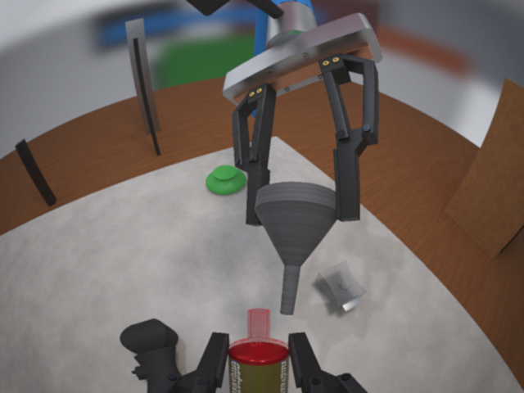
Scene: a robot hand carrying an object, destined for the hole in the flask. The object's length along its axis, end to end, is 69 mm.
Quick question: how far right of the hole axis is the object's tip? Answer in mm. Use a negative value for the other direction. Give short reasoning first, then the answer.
Leading end at (286, 313), hole at (258, 310)
Gap along the axis ≈ 1.6 mm
Pushed straight in, it lands at (286, 316)
Its miss has a component of 27.8 px right
Scale that way ≈ 1.68 px/mm
Offset = 27.8 / 1.68 = 16.5 mm
Final answer: 16.5
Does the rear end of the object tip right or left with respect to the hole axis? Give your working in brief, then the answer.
Leading end at (286, 313)
50 mm back along its center line: (296, 229)
If it were straight, that would be at (285, 227)
The difference has a component of 10.5 px right
At about 1.7 px/mm, that's 10.5 / 1.7 = 6.2 mm
Its rear end leans asin(6.2 / 50) = 7° that way, so its leading end points left
Final answer: right
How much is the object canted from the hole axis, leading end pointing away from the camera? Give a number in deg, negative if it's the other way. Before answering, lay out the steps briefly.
If it were straight, the object would be seen about 75° from end-on
It's seen about 79° from end-on
Its rear end leans 79 - 75 = 4° farther from the camera, so its leading end points closer to the camera
Final answer: -4
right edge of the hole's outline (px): (267, 310)
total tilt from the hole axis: 8°
